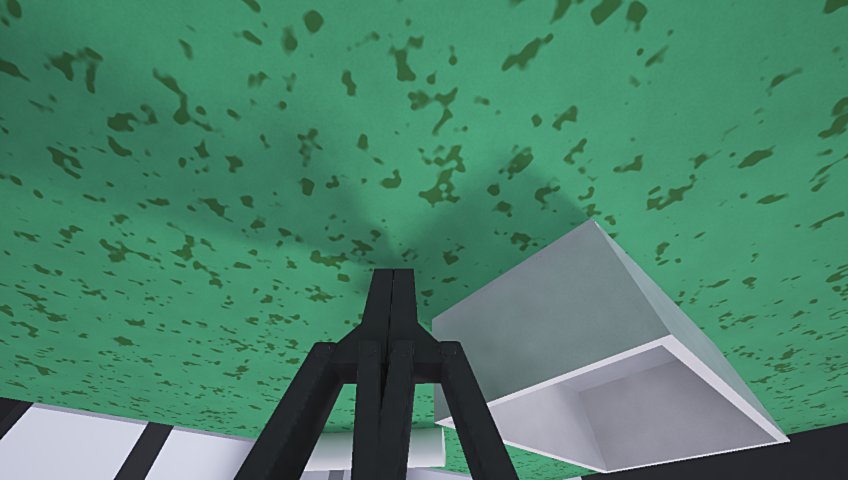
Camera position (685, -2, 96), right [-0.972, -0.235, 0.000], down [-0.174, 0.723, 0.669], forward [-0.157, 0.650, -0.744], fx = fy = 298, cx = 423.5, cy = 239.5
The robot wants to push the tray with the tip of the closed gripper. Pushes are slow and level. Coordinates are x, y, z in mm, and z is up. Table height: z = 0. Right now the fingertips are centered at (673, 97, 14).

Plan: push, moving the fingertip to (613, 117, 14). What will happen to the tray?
It slides along with almost no turn.

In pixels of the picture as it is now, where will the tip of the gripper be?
(506, 325)

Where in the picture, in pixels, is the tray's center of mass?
(594, 364)

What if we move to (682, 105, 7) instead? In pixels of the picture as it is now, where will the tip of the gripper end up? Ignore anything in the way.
(374, 278)

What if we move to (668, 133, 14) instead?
(392, 329)

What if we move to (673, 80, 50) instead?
(397, 339)

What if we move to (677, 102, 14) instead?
(385, 289)
